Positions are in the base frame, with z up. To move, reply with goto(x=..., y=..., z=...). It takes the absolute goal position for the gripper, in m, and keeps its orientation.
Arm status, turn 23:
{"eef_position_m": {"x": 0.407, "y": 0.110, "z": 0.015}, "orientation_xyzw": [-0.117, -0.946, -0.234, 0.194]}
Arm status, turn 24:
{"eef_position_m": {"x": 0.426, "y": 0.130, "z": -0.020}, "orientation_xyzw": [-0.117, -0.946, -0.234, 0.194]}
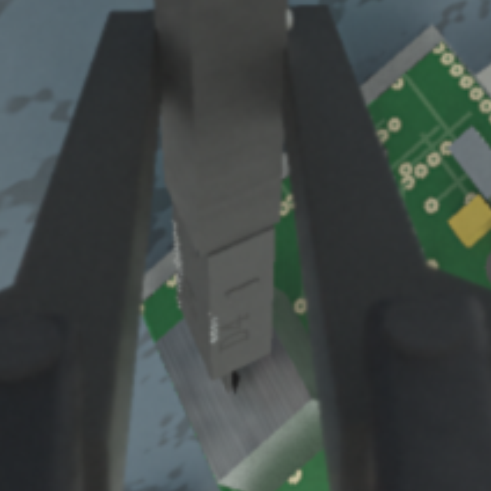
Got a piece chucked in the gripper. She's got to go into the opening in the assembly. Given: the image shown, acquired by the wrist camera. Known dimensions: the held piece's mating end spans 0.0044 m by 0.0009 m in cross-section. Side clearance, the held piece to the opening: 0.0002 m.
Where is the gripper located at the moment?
{"x": 0.426, "y": 0.130, "z": -0.020}

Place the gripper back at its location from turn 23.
goto(x=0.407, y=0.110, z=0.015)

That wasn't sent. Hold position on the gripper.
goto(x=0.426, y=0.130, z=-0.020)
